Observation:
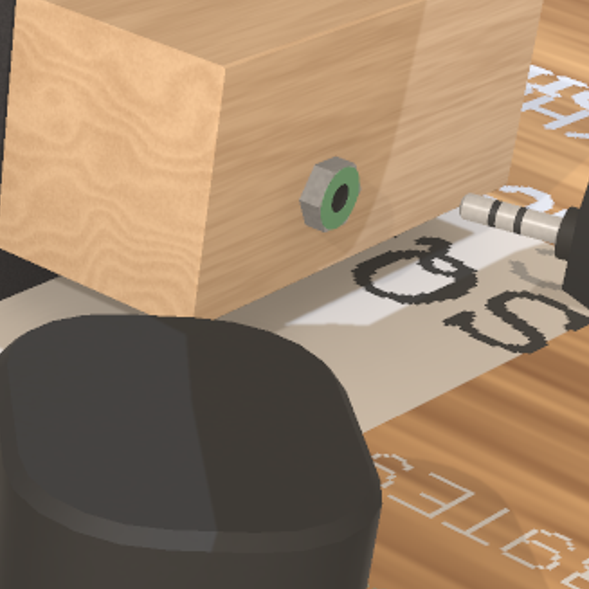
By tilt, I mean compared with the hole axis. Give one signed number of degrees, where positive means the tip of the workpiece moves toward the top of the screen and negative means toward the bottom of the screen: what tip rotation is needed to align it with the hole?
6
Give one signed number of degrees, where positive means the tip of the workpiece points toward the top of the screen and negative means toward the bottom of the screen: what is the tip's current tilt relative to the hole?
-6
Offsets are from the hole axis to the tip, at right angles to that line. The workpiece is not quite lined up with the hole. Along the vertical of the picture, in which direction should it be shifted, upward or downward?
Downward
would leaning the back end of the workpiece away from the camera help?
no
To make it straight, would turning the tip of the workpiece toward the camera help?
No
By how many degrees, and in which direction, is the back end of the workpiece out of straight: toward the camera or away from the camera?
9°, away from the camera
